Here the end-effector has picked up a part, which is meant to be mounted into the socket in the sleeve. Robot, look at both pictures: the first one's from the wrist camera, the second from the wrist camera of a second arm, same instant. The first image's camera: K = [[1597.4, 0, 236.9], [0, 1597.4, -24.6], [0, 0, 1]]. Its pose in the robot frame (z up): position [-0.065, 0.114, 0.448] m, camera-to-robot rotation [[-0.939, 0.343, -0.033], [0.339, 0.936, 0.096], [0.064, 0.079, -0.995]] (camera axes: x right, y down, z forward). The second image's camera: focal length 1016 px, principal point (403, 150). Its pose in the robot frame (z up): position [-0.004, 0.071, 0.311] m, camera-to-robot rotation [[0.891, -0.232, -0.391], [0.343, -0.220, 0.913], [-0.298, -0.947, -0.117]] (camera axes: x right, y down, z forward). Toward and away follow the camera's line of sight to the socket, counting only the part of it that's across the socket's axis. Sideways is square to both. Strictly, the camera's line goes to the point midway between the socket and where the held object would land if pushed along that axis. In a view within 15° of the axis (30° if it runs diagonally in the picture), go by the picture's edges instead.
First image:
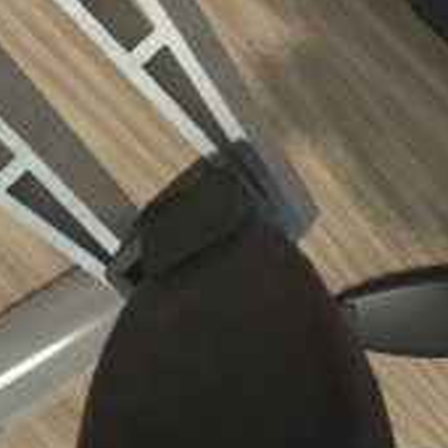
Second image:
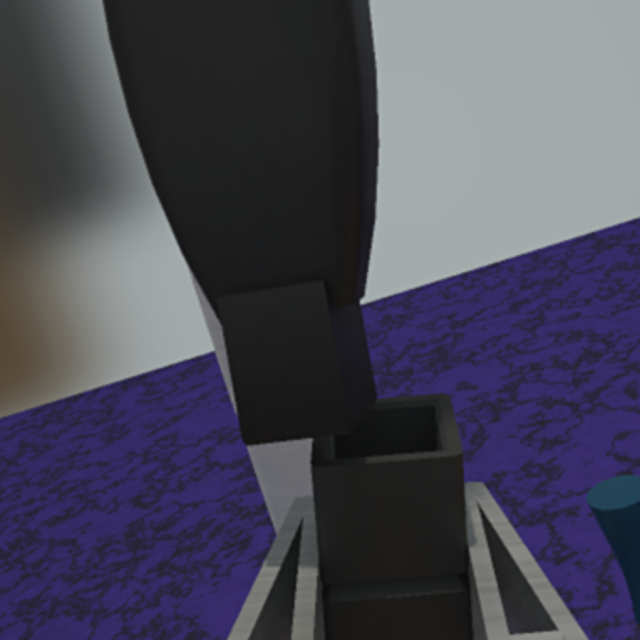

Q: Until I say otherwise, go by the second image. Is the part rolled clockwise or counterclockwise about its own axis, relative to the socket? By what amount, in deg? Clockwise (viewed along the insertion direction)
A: clockwise, 14.0°
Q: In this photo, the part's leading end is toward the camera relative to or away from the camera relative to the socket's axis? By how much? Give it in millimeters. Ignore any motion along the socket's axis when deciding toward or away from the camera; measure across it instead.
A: toward, 3.7 mm
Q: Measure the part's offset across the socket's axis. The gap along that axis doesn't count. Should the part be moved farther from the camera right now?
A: Yes
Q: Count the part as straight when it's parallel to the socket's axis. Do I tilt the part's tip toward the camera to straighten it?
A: No.
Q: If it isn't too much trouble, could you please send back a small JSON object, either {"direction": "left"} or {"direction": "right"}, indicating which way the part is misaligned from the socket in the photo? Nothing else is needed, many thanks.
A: {"direction": "left"}
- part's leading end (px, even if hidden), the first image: (209, 225)
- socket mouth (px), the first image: (192, 281)
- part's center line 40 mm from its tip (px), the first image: (228, 414)
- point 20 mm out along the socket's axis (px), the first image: (156, 356)
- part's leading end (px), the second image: (313, 424)
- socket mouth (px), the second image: (384, 427)
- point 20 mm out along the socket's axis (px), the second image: (371, 243)
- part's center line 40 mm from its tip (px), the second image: (243, 33)
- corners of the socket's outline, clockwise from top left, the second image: (331, 409), (434, 400), (443, 448), (329, 457)
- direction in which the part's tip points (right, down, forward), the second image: [0.18, 0.98, -0.01]
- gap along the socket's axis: 2.8 mm
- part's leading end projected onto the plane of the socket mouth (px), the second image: (315, 450)
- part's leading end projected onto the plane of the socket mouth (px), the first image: (213, 216)
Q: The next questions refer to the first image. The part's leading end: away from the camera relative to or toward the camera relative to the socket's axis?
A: toward
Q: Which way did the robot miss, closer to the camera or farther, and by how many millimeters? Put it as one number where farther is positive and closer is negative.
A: -8.1 mm
